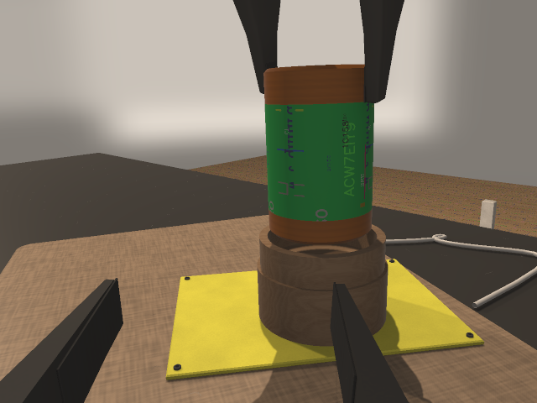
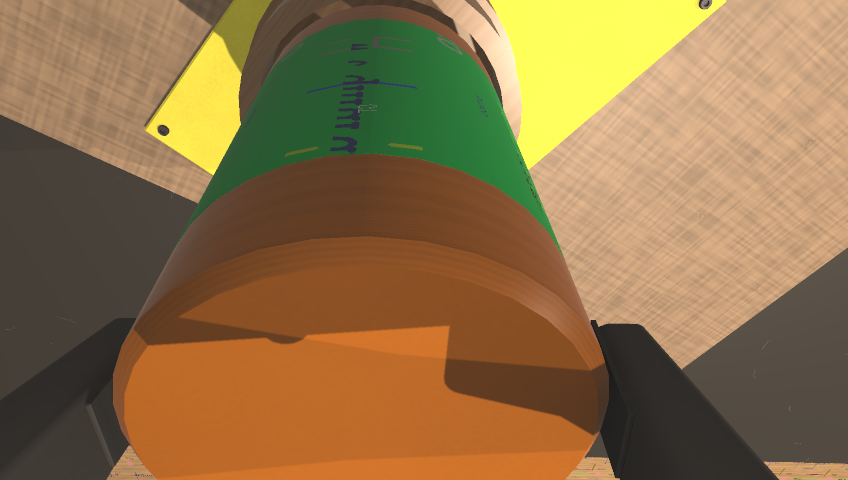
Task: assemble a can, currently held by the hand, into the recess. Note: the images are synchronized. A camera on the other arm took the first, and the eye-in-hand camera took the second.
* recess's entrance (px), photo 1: [321, 234]
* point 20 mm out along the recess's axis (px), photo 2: [380, 159]
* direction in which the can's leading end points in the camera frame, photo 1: [0.03, 0.97, 0.24]

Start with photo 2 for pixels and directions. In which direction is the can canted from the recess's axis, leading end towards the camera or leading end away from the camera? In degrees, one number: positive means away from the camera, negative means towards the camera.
0

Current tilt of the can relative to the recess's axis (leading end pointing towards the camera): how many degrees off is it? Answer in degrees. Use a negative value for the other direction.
0
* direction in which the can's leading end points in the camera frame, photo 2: [-0.05, -0.59, 0.80]
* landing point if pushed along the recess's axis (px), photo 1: [319, 234]
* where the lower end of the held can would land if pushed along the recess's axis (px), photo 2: [382, 119]

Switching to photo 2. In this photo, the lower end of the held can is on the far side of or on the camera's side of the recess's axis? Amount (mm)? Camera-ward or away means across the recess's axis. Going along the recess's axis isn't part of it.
1.8 mm to the camera's side

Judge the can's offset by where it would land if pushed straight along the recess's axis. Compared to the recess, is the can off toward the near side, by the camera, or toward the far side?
Toward the near side, 1.8 mm.
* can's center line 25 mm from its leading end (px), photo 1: [319, 188]
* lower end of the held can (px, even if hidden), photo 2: [381, 125]
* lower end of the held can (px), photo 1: [319, 228]
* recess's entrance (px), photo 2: [382, 125]
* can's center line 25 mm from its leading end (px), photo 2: [379, 171]

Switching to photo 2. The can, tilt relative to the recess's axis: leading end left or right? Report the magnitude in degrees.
0°

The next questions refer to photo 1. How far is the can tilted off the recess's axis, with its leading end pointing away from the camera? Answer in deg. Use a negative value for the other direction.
0

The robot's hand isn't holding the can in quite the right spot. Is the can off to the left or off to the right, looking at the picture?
It's off to the left.
